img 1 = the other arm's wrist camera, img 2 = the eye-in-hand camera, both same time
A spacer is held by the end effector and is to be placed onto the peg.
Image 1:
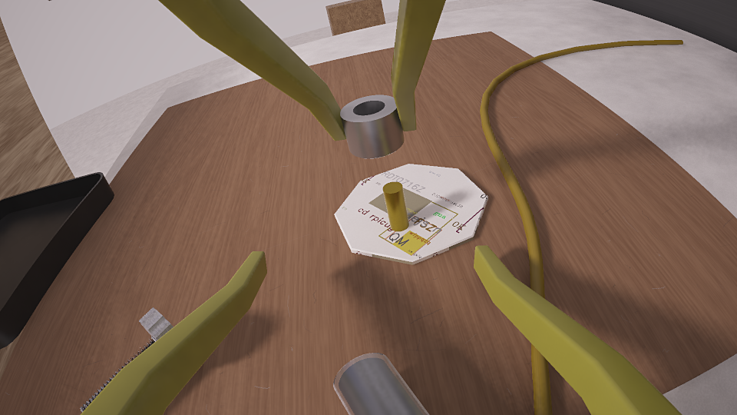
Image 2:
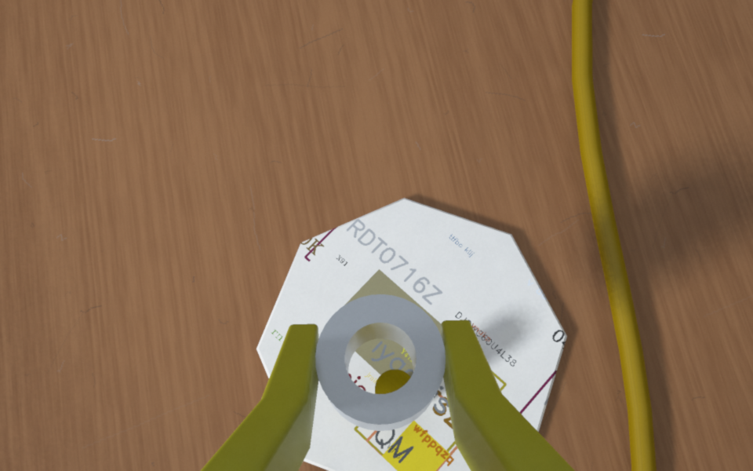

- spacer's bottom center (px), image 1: (376, 143)
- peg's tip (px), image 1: (392, 187)
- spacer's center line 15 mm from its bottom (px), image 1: (369, 112)
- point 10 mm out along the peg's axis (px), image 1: (389, 169)
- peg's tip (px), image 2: (394, 389)
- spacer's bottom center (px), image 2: (380, 370)
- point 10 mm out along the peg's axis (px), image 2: (395, 382)
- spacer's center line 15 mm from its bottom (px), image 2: (380, 359)
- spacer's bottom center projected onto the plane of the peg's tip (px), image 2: (381, 388)
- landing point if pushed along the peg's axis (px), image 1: (385, 187)
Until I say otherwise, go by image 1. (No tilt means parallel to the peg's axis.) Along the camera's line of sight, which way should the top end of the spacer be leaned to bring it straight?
Away from the camera
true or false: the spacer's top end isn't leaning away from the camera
true
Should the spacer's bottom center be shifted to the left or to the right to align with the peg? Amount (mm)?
right, 3.1 mm
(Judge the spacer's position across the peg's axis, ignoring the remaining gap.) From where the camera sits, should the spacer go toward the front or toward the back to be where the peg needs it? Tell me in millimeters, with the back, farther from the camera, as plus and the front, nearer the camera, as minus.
-0.7 mm
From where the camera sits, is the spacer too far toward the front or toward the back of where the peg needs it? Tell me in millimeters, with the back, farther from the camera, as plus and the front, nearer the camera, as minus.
+0.7 mm
